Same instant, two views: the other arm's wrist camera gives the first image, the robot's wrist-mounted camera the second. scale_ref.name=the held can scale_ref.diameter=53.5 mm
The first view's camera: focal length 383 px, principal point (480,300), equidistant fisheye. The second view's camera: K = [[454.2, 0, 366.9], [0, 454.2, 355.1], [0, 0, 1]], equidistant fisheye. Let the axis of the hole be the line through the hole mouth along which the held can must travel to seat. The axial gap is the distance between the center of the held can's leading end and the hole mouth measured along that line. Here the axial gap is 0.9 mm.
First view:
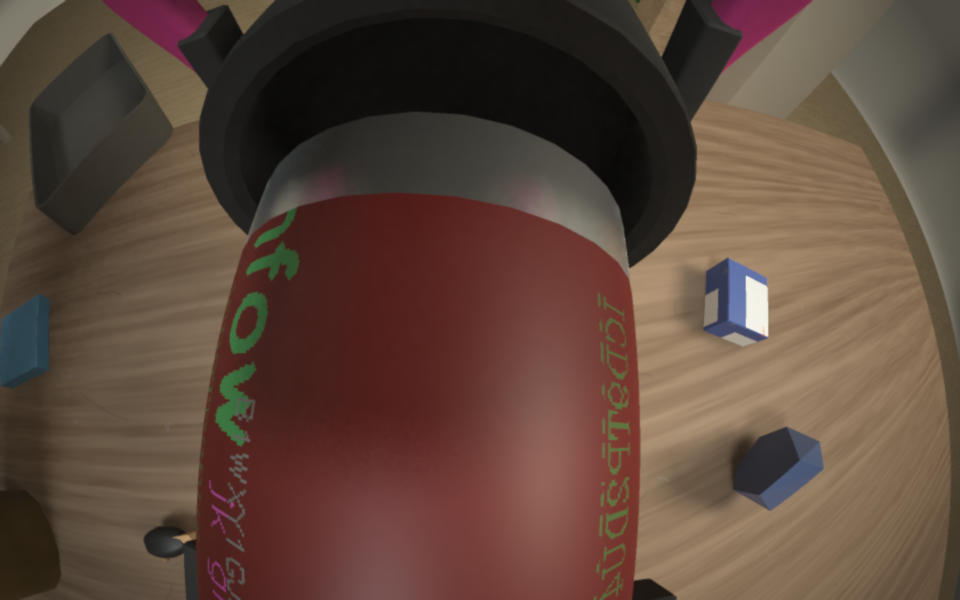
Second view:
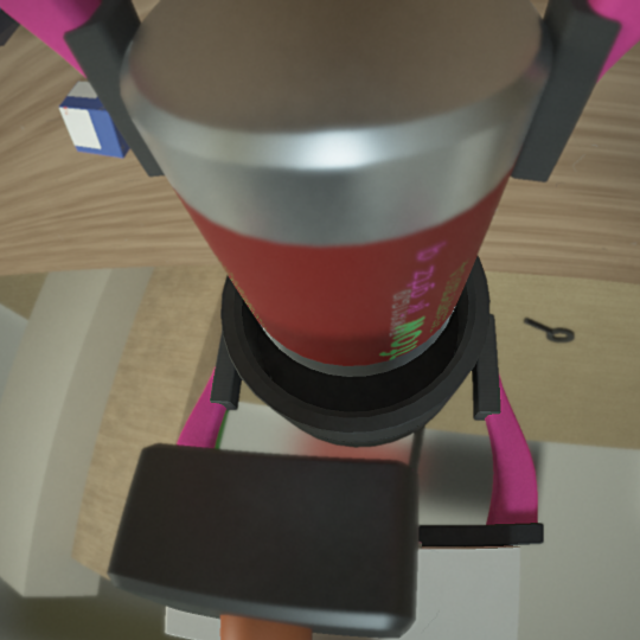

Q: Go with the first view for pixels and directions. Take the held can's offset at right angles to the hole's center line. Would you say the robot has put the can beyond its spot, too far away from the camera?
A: Yes
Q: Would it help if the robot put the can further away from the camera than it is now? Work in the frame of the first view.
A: No
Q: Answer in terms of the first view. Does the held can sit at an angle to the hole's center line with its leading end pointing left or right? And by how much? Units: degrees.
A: 1 deg right
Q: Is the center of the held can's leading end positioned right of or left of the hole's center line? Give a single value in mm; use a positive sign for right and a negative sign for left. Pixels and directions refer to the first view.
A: +1
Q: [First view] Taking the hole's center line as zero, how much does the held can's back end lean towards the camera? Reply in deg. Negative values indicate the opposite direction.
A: 0
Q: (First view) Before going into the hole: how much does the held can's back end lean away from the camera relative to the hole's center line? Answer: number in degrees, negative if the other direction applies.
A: 0
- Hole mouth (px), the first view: (439,218)
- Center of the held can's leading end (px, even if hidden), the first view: (440,239)
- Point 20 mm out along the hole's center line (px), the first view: (427,355)
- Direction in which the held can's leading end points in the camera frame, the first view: [0.05, -0.93, 0.37]
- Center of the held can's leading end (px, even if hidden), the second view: (354,278)
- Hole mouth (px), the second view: (353,294)
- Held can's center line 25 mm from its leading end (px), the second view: (349,226)
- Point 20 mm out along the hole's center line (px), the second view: (348,257)
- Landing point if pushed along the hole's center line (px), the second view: (354,279)
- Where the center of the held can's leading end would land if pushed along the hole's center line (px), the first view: (441,234)
